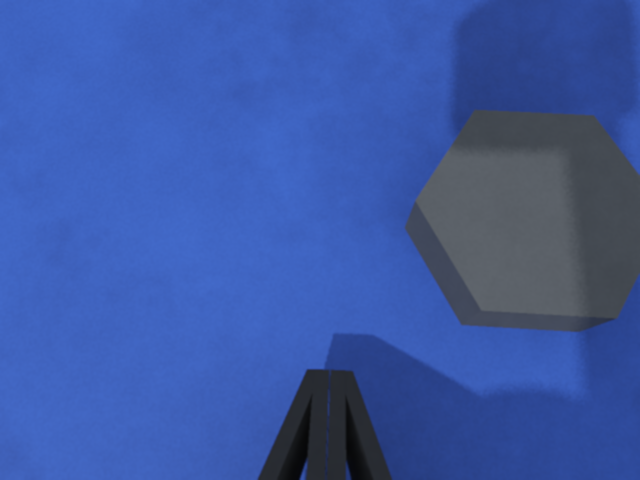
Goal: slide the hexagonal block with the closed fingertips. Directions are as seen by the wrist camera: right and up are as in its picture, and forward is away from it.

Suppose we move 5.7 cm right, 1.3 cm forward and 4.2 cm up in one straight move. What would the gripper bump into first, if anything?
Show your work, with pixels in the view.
Path of the gripper's tip: (329, 394) to (583, 189)
Height above the table: 0.8 cm to 0.8 cm
After 2.8 cm, a finger hits the hexagonal block at (460, 284).
Answer: The hexagonal block
